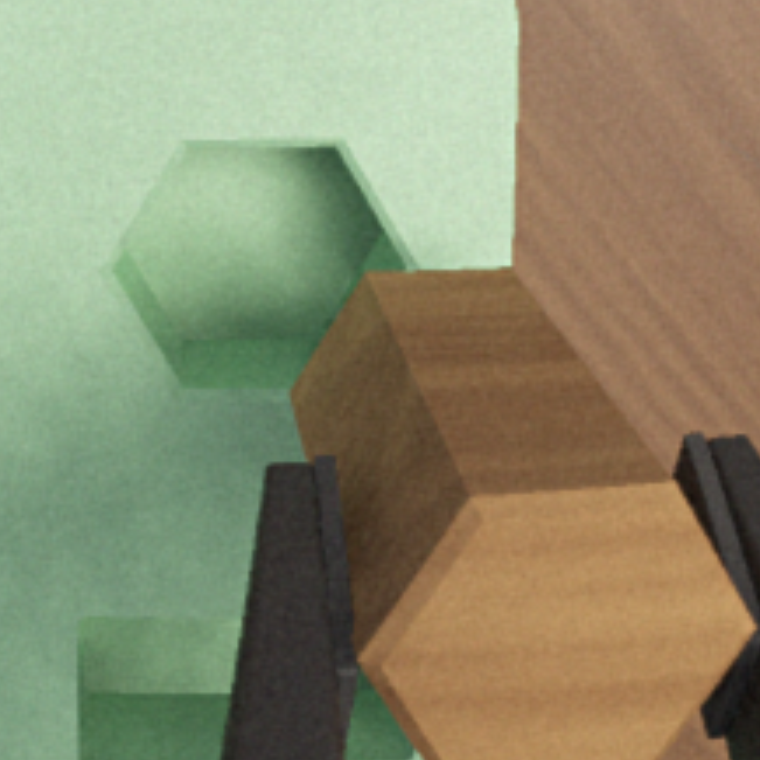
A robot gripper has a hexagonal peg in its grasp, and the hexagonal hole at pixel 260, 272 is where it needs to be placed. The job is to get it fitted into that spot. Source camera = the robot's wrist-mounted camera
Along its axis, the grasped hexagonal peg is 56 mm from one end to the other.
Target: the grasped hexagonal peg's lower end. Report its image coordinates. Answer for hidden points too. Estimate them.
[431, 383]

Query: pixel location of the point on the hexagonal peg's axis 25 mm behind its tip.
[480, 483]

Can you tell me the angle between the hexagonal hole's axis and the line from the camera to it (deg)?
16°

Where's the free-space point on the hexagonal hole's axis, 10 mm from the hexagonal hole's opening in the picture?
[266, 301]

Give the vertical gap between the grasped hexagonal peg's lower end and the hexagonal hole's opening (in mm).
12.8 mm

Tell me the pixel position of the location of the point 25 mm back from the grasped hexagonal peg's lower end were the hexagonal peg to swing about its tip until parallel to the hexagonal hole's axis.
[477, 482]

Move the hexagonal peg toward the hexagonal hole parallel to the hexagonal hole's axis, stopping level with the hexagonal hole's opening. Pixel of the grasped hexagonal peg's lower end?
[412, 342]

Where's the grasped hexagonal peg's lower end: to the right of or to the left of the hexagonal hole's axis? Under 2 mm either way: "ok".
Right

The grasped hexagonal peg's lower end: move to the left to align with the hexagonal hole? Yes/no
Yes

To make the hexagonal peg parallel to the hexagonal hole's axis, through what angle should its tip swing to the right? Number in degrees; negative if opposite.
1

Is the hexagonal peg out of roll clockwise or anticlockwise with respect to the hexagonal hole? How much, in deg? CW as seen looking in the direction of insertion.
0°

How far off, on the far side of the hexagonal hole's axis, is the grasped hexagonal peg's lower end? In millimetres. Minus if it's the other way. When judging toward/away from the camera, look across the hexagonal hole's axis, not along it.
12.4
